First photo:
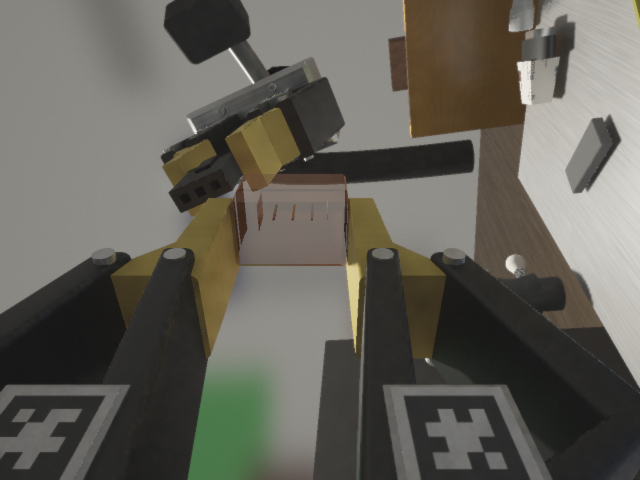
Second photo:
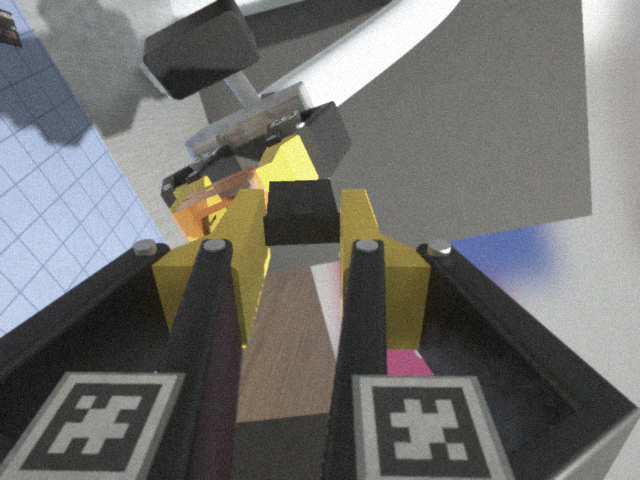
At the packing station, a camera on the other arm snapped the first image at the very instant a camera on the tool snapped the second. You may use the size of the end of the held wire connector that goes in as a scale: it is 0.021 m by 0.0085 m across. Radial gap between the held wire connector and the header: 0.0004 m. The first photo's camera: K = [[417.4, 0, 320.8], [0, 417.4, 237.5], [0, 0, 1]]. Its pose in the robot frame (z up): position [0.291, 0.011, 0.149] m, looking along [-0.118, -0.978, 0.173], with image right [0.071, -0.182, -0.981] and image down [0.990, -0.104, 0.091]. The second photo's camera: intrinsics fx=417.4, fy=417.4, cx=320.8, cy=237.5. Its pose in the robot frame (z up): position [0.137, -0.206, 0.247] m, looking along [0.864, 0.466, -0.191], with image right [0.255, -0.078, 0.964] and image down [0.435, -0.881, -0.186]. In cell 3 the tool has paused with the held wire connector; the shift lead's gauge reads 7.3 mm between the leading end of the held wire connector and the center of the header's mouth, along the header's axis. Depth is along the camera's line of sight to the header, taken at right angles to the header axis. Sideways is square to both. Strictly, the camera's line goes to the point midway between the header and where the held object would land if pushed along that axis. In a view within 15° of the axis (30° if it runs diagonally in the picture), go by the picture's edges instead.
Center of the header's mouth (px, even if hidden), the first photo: (294, 203)
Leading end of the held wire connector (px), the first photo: (200, 191)
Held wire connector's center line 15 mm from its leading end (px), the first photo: (209, 179)
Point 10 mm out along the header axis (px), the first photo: (296, 192)
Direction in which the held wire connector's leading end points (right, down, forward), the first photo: [0.02, 0.41, -0.91]
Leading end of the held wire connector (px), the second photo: (300, 191)
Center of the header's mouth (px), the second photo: (222, 221)
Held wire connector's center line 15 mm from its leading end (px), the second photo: (301, 209)
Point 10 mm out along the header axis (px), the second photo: (217, 232)
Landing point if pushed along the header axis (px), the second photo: (300, 184)
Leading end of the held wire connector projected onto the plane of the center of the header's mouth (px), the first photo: (194, 200)
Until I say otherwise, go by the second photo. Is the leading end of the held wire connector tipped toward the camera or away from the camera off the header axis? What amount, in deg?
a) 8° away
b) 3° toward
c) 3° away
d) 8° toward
b
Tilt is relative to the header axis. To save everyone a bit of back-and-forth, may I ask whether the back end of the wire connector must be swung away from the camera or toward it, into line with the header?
Toward
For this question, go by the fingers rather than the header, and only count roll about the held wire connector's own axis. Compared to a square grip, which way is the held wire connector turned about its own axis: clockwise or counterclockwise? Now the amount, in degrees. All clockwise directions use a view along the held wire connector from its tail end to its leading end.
0°
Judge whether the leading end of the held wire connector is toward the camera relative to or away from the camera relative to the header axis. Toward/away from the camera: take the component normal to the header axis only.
Toward
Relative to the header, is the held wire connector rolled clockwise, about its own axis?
Yes
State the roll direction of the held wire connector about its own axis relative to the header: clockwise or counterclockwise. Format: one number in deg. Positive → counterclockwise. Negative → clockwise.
-23
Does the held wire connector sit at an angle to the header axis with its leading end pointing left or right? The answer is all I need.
Left
